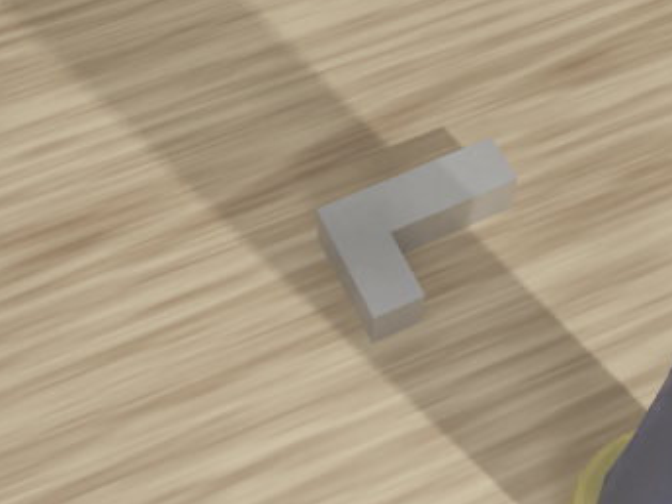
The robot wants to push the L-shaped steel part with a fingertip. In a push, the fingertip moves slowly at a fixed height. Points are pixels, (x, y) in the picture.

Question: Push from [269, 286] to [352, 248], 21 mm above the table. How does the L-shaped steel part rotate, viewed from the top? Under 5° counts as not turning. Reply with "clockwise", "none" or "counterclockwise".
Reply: none
